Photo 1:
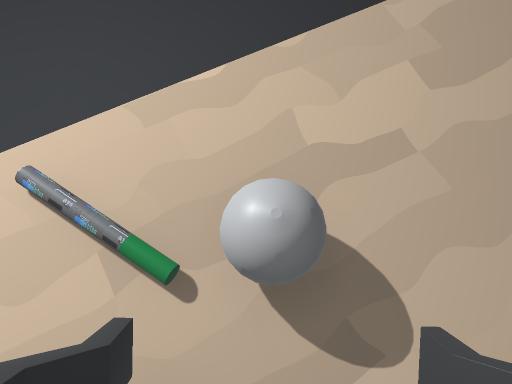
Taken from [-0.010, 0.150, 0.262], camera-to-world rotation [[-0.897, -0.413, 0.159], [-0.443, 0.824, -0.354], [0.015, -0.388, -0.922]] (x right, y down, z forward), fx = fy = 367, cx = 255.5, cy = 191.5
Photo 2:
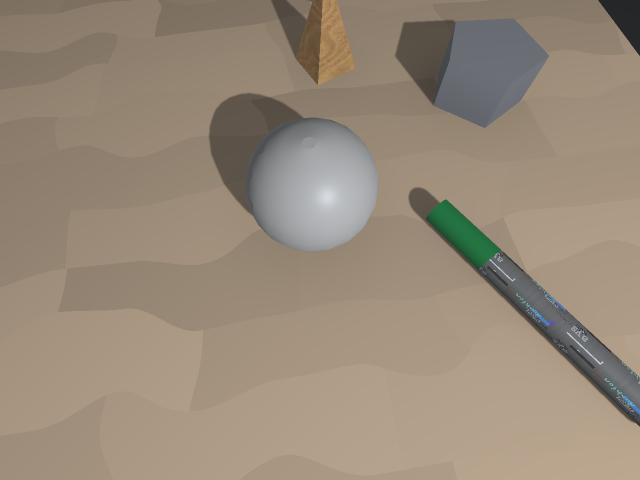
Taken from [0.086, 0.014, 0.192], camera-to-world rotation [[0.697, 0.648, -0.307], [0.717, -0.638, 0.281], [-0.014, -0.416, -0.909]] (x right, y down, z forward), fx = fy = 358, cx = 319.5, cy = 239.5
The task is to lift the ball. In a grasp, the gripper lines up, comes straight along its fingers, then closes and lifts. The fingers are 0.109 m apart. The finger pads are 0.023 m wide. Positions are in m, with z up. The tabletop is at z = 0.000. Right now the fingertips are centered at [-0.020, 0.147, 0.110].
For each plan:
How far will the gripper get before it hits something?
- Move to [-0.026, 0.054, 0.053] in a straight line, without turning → About 0.092 m
